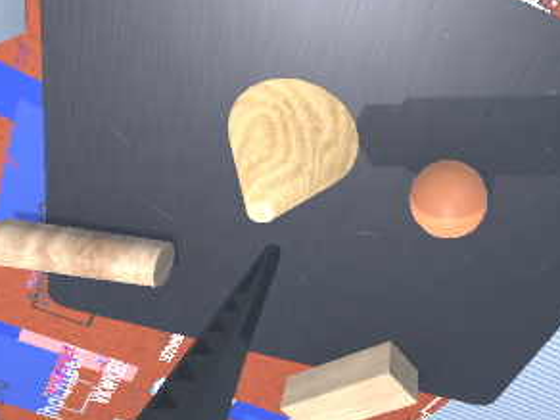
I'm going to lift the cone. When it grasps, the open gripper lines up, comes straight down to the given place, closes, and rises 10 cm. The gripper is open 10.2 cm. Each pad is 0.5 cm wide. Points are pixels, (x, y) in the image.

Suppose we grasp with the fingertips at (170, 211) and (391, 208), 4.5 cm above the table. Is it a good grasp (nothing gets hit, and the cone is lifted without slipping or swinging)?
No.
